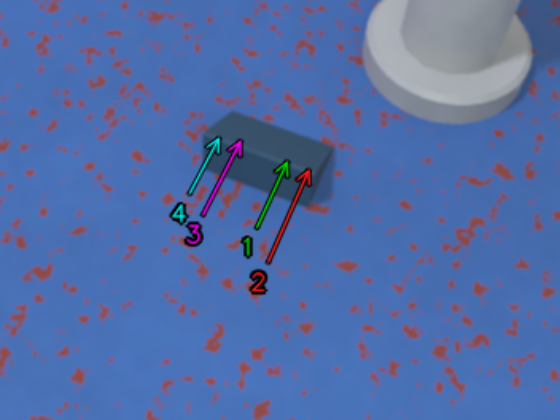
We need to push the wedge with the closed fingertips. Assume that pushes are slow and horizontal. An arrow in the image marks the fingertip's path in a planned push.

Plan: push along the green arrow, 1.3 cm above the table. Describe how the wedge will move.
It slides, and turns counterclockwise by about 25° (seen from above).
